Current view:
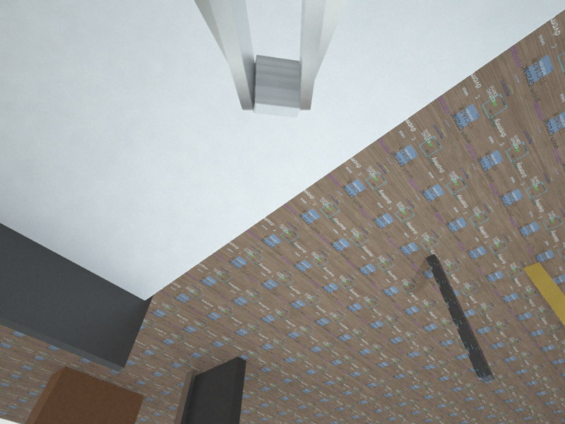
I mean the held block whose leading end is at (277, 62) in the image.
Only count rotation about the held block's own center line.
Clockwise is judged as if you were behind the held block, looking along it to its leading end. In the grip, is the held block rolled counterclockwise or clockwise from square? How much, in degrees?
12° clockwise
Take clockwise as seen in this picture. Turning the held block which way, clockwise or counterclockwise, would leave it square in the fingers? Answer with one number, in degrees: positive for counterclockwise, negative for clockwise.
12
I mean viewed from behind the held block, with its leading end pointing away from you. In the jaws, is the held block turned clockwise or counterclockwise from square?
clockwise
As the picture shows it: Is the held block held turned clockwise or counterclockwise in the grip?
clockwise
